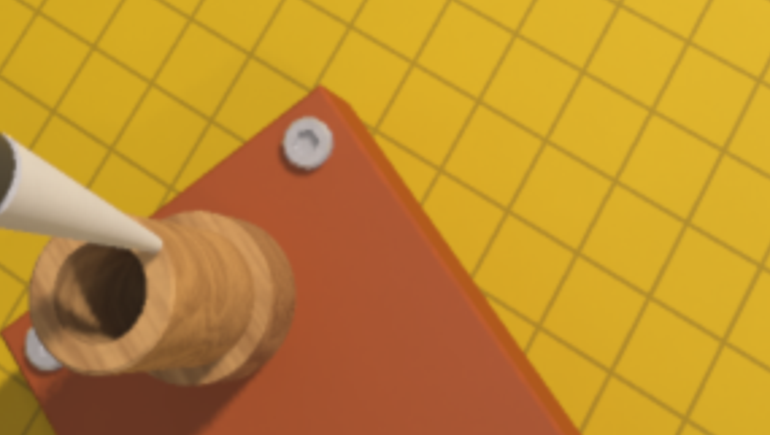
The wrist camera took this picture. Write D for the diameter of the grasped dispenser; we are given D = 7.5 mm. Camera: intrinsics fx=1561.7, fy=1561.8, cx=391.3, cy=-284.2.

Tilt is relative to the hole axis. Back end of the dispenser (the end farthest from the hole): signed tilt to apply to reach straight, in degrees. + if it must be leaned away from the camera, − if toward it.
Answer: -10.9°
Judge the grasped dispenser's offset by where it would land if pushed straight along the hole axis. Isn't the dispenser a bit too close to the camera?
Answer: Yes
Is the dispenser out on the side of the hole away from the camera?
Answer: No
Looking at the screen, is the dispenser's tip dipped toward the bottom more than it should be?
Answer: Yes
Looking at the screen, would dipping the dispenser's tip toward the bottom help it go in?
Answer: No
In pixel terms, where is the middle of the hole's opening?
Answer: (100, 291)
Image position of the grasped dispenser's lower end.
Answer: (155, 244)
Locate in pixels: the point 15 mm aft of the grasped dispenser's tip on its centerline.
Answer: (79, 214)
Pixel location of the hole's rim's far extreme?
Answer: (53, 286)
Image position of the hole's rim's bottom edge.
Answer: (92, 344)
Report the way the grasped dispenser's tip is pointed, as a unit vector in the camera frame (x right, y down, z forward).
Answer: [0.34, 0.46, 0.82]
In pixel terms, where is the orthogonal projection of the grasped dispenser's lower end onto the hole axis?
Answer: (95, 291)
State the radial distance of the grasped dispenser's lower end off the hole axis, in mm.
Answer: 7
